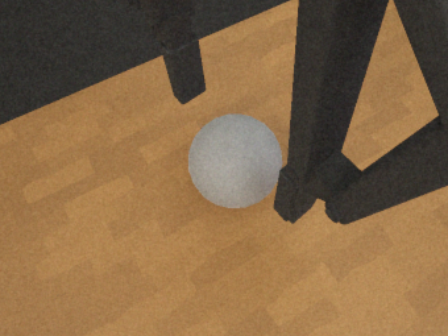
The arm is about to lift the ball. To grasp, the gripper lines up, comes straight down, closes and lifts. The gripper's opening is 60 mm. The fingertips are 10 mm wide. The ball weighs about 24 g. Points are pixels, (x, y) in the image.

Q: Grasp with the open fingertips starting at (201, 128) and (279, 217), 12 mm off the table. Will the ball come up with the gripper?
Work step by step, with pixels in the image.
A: Way in: clear.
The fingers overlap it by 31 mm from their tips.
Width at the pads: 42 mm
Once gripped, the pads press on it head-on.
Weight: about 24 g
Center of mass: (235, 160), 0 mm horizontally from the middle of where it's gripped
The pads can hold that.
Answer: Yes
